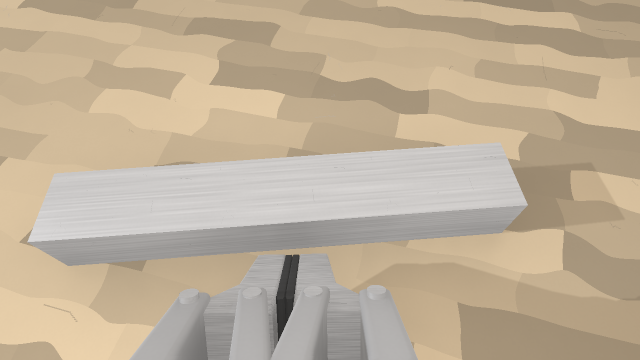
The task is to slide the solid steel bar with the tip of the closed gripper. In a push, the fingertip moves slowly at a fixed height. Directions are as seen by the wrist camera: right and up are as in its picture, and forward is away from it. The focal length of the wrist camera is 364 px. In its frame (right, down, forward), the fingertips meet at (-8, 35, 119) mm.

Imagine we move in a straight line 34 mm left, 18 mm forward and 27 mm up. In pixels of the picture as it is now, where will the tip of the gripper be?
(206, 202)

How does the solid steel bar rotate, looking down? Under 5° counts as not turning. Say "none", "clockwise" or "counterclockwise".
clockwise
